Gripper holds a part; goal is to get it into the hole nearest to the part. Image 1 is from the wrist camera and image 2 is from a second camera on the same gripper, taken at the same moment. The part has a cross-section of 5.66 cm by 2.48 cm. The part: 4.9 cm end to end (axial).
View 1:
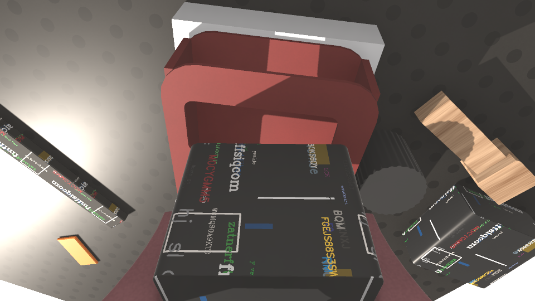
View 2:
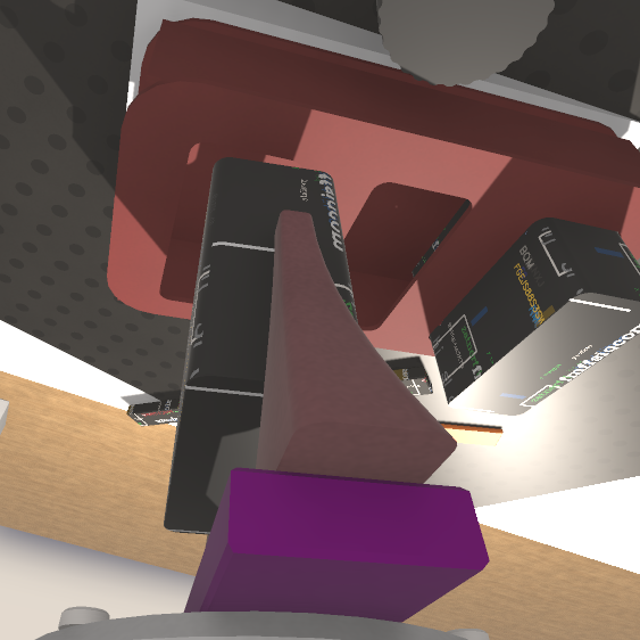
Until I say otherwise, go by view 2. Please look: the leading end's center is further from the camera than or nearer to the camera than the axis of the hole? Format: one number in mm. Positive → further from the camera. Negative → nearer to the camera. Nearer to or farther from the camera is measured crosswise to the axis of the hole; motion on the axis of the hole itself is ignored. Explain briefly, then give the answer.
View 2: leading end at (252, 262), hole at (222, 240)
View 1: leading end at (269, 168), hole at (259, 135)
Let g be the gap along the axis, d the offset away from view 2's camera, and s the offset to the right in view 2
s ≈ 7.5 mm
In view 2 it looks 4.9 mm out along the axis: 0.73 g + 0.68 d - 0.03 s = 4.9
In view 1 it looks 5.4 mm across the axis (right is positive): -0.97 d + 0.25 s = 5.4
Solving: g = 10.4 mm, d = -3.6 mm
Answer: -3.6
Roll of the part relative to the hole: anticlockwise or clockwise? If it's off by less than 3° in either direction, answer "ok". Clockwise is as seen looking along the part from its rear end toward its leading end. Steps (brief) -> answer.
Across its leading end, its midline runs from (200, 255) to (304, 269)
Matched to the hole, that would run from (200, 252) to (303, 272)
So it's rolled about 5° anticlockwise
Answer: anticlockwise
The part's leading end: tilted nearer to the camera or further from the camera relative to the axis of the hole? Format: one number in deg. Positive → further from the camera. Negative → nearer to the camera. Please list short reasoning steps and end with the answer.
If it were straight, the part would be seen about 49° from end-on
It's seen about 45° from end-on
Its rear end leans 49 - 45 = 4° nearer to the camera, so its leading end points further from the camera
Answer: 4
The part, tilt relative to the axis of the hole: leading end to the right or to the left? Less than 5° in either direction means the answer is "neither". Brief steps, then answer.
Leading end at (252, 262)
30 mm back along its center line: (250, 375)
If it were straight, that would be at (251, 381)
The difference has a component of 2.0 px to the left
At about 5.21 px/mm, that's 2.0 / 5.21 = 0.4 mm
Its rear end leans asin(0.4 / 30) = 1° that way, so its leading end points to the right
Answer: neither
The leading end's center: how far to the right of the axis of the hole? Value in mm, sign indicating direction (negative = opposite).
7.5
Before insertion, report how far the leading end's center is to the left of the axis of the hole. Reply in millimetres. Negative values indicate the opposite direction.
-7.5
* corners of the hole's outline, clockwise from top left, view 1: (183, 99), (340, 118), (325, 167), (188, 150)
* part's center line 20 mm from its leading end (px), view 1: (268, 210)
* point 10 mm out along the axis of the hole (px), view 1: (256, 153)
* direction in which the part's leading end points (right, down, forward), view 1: [0.01, -0.67, 0.75]
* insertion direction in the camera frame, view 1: [0.08, -0.68, 0.73]
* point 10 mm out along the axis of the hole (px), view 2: (220, 270)
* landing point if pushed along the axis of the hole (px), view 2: (253, 230)
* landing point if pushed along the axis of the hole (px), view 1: (270, 149)
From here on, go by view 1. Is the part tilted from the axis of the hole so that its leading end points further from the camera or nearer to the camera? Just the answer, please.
further
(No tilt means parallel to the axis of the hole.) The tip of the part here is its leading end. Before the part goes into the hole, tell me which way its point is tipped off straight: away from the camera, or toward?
Away
